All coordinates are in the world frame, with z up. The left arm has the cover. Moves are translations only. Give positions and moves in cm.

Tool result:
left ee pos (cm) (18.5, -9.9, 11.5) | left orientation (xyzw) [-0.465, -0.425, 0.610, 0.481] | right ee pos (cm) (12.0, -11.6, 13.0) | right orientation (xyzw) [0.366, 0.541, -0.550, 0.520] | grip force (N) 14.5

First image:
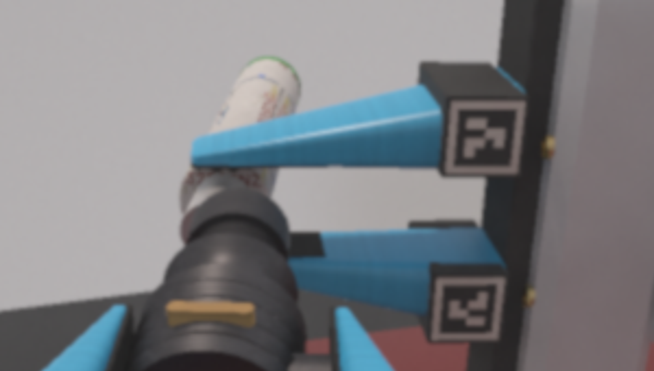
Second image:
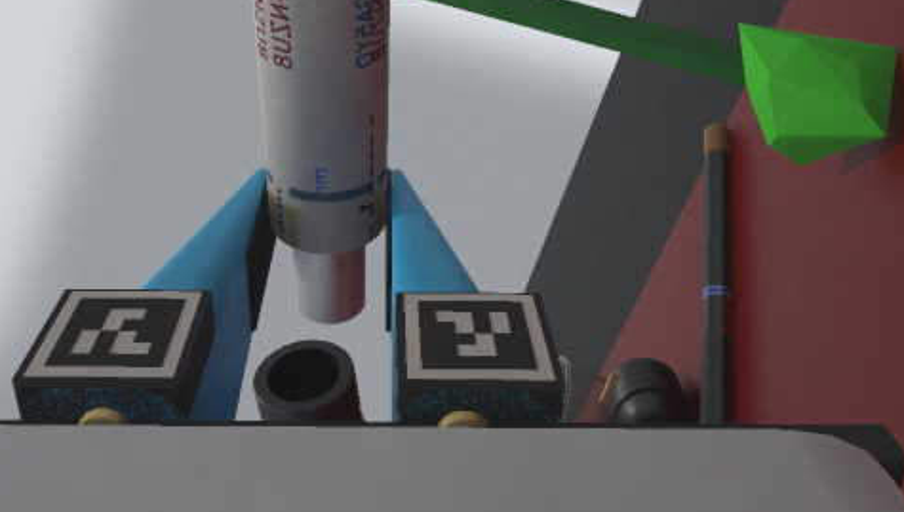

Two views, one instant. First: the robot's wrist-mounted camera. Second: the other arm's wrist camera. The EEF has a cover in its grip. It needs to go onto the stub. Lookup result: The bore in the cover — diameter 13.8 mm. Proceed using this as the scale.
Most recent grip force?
14.5 N
